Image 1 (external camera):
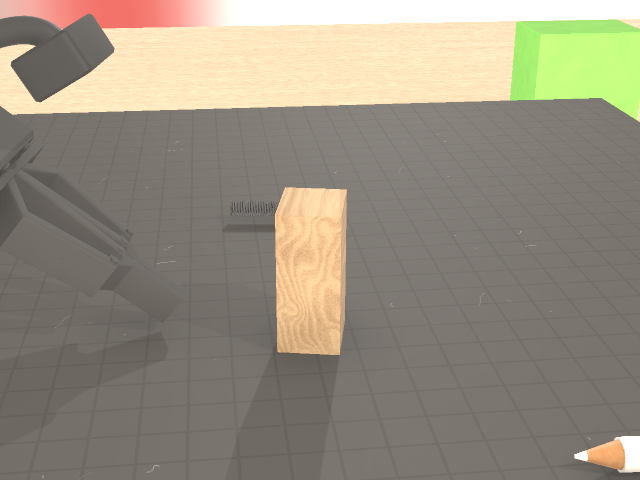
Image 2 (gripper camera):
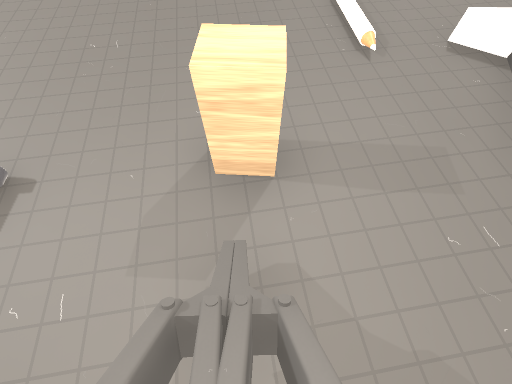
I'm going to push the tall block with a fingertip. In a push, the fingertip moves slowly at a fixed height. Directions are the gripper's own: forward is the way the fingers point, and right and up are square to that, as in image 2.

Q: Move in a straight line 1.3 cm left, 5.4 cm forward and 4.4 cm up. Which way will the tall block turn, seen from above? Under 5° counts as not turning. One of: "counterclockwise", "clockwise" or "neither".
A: clockwise

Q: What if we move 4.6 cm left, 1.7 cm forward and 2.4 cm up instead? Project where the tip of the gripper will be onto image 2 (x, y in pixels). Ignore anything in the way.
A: (152, 203)

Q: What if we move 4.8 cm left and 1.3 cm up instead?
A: (140, 237)

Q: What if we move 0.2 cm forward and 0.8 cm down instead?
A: (236, 265)

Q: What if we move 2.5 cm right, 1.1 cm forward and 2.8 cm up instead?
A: (281, 197)
